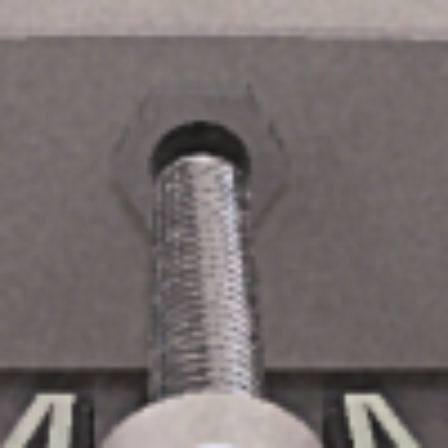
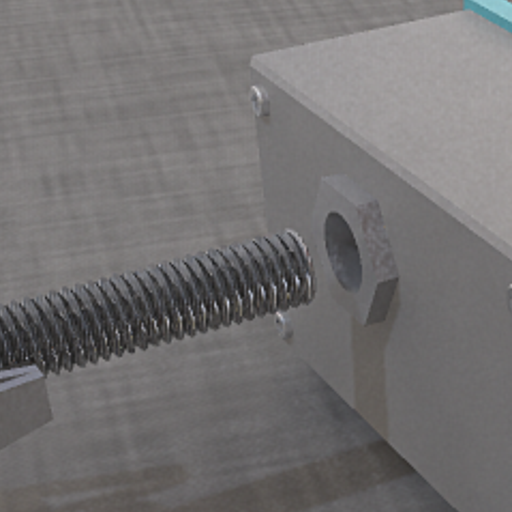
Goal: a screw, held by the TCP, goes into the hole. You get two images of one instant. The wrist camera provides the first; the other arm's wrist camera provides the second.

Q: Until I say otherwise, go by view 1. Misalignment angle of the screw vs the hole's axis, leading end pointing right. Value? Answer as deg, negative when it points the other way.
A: 0

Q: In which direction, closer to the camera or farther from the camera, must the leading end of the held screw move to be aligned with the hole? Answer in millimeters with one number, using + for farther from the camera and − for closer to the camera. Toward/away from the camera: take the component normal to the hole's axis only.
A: -0.2
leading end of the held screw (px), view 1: (201, 195)
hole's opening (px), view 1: (200, 166)
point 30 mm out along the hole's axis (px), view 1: (205, 291)
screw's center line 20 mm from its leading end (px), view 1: (204, 280)
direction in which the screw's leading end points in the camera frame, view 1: [0.00, -0.60, 0.80]
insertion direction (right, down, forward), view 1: [0.00, -0.60, 0.80]
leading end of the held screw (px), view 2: (300, 265)
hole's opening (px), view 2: (343, 253)
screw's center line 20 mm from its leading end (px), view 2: (179, 298)
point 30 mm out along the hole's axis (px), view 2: (163, 302)
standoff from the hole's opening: 7.4 mm
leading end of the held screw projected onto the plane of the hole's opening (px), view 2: (342, 254)
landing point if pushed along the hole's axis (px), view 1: (200, 167)

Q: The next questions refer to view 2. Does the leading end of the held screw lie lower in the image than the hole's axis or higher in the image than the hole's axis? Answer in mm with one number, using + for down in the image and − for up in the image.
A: +0.1
